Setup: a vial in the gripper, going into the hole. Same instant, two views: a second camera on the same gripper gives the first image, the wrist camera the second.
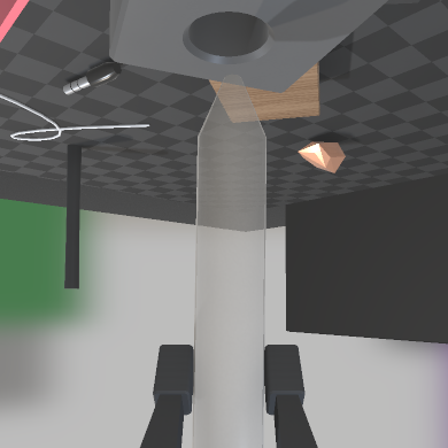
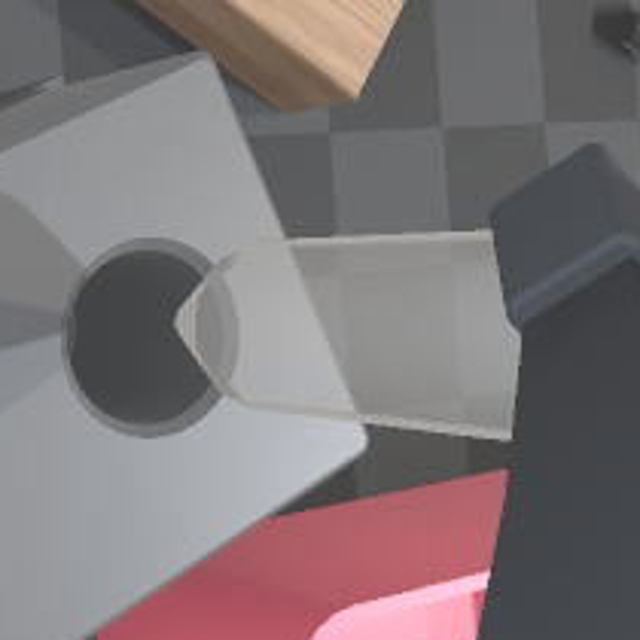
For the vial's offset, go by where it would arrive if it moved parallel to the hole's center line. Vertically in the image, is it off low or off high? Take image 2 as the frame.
High
